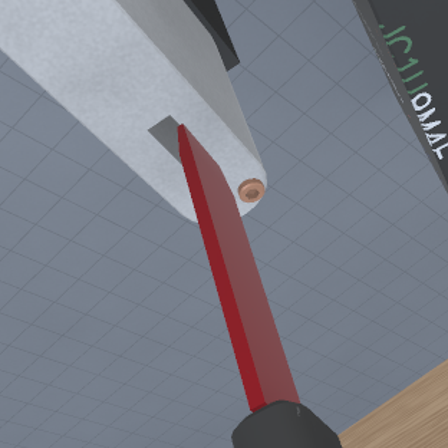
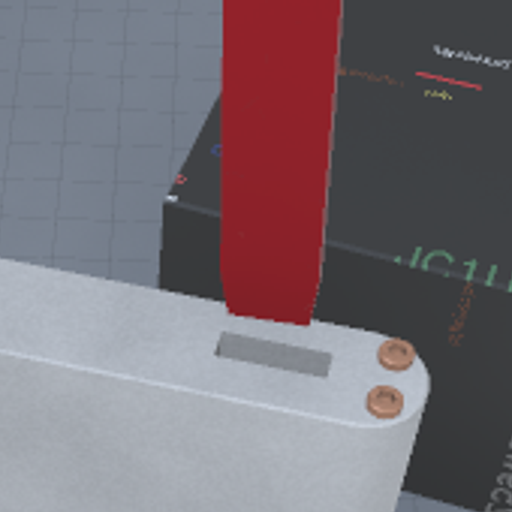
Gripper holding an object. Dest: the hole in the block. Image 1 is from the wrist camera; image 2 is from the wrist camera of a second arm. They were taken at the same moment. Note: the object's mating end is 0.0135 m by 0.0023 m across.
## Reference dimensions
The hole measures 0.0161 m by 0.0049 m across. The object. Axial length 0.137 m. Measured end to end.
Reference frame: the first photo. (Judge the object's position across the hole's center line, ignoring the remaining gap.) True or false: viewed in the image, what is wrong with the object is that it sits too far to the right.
True

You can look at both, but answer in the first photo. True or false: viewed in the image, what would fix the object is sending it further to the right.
False

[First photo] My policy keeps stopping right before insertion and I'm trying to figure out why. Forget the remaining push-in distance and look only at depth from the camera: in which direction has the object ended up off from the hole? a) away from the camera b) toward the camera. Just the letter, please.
b

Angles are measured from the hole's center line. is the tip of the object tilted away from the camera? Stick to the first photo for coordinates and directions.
yes

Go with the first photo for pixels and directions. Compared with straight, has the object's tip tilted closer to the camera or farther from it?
Farther from the camera.
